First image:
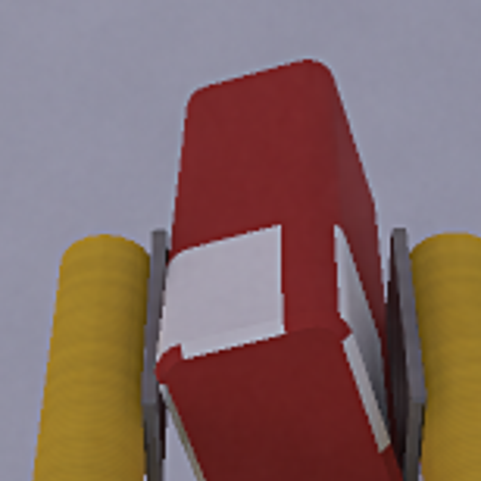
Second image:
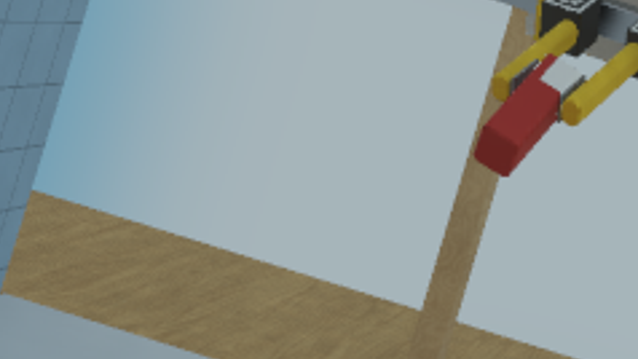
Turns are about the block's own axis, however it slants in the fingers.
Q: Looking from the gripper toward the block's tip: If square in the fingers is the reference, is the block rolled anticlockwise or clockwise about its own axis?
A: anticlockwise
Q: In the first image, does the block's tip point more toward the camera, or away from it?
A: away
